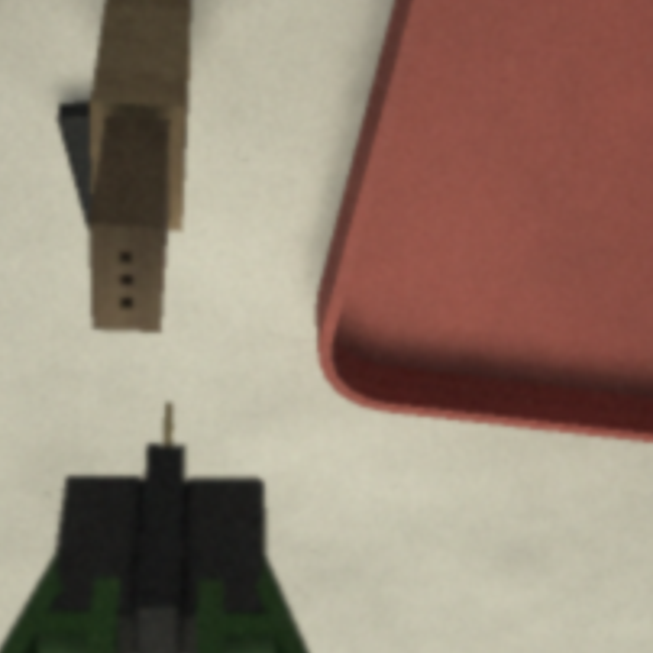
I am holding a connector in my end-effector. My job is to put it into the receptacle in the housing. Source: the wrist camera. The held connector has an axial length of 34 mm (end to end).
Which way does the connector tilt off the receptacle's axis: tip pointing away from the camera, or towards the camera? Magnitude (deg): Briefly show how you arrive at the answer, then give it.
If it were straight, the connector would be seen about 41° from end-on
It's seen about 41° from end-on
Its back end leans 41 - 41 = 0°
=> 0°
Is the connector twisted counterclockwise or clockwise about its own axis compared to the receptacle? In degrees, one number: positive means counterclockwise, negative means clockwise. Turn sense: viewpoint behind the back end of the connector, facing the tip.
2
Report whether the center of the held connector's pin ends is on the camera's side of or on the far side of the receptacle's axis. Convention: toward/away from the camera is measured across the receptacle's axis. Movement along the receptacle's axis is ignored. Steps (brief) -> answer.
Tip at [169, 427], receptacle at [126, 280]
Gap along the axis ≈ 14.7 mm
Pushed straight in, it lands at [173, 354]
Its miss has a component of 69.5 px away from the camera
Scale that way ≈ 6.22 px/mm
Offset = 69.5 / 6.22 = 11.2 mm
=> far side
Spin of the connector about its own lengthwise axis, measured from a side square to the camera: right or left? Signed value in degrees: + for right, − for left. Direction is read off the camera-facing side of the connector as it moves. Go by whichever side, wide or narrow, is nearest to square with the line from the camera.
-3
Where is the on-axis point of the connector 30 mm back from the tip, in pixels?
[159, 612]
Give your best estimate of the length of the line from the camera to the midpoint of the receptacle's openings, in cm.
16.2 cm
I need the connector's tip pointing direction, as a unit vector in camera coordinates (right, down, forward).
[-0.02, -0.68, 0.74]
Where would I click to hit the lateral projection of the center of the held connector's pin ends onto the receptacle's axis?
[118, 351]
